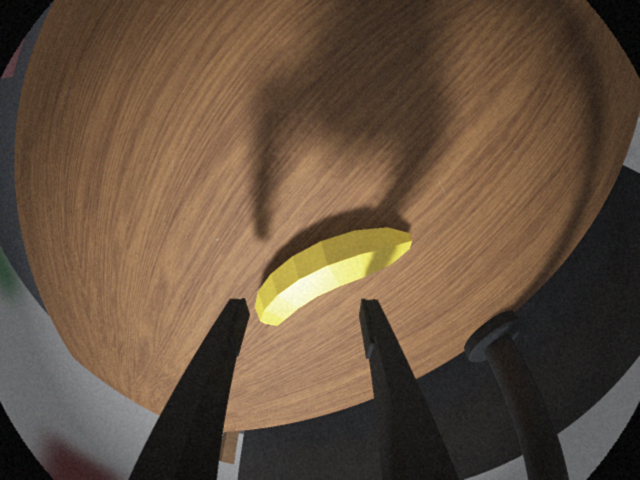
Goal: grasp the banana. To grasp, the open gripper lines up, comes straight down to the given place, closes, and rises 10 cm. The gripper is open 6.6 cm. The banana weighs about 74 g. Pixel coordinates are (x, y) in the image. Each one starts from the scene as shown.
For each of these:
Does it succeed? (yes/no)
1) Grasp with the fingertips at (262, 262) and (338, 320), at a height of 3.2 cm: no
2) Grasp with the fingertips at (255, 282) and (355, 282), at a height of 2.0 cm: no
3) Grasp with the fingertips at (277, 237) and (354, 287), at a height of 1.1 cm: yes
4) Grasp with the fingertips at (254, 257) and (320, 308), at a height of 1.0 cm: yes
